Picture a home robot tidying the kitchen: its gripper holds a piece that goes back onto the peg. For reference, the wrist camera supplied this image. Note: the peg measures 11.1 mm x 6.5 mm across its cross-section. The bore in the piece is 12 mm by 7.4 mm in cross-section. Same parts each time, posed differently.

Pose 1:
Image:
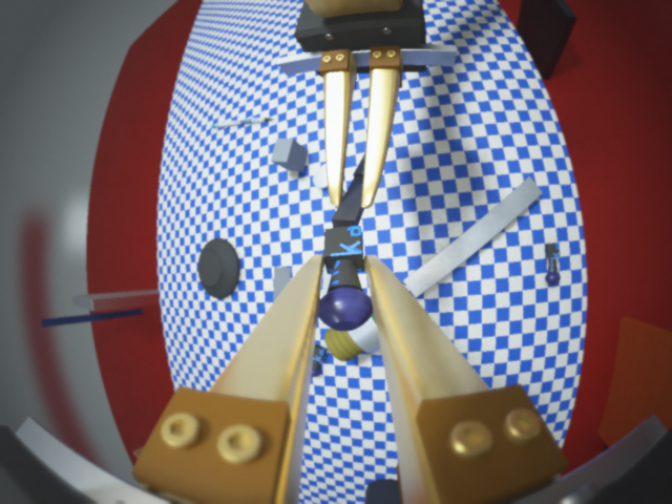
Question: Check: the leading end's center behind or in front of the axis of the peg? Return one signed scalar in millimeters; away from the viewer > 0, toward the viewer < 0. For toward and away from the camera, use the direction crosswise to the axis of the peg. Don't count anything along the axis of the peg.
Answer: 0.5
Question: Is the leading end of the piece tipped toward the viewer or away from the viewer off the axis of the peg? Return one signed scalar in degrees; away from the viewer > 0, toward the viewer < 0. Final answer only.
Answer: 0
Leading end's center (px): (344, 235)
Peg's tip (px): (343, 225)
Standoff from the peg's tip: 5.9 mm

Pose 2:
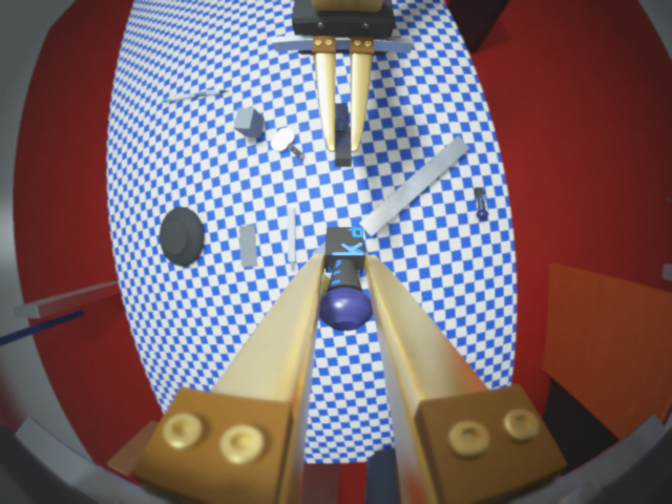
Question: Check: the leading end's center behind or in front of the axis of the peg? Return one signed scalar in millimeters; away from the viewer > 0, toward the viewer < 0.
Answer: 0.0
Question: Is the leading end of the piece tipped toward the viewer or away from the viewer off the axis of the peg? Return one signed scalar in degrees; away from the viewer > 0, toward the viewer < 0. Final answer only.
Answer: 0
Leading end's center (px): (344, 235)
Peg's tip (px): (343, 162)
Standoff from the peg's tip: 69.8 mm

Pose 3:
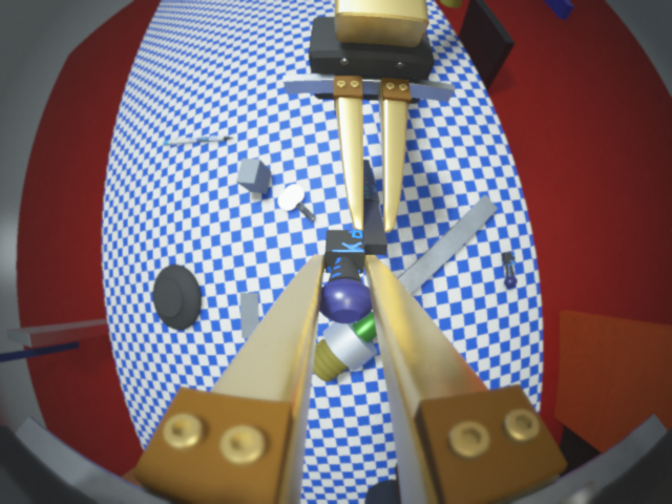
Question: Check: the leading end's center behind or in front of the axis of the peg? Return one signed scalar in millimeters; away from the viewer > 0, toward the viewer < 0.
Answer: -10.1
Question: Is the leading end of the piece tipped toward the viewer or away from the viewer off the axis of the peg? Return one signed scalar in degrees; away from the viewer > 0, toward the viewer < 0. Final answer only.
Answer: 0
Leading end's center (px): (344, 240)
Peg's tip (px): (375, 249)
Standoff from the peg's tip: 4.7 mm

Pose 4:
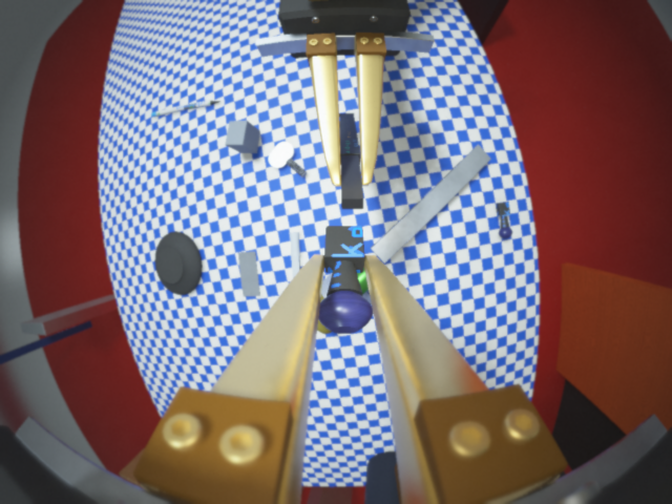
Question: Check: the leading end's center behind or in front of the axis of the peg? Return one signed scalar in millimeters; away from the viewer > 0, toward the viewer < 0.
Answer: 1.3
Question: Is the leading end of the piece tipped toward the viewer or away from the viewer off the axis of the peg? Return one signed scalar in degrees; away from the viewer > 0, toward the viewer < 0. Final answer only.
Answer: -6
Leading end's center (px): (344, 234)
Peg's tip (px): (352, 204)
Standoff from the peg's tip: 20.3 mm

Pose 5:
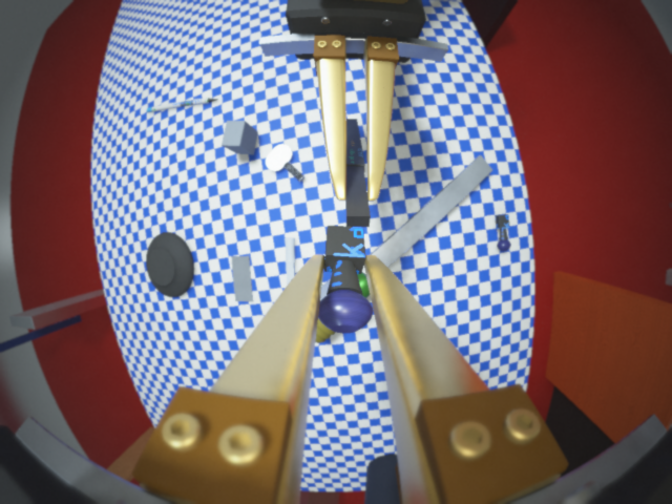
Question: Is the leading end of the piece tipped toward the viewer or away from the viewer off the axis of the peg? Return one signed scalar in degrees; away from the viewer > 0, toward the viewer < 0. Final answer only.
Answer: -4
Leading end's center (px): (344, 234)
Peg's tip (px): (358, 221)
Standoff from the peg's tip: 8.9 mm
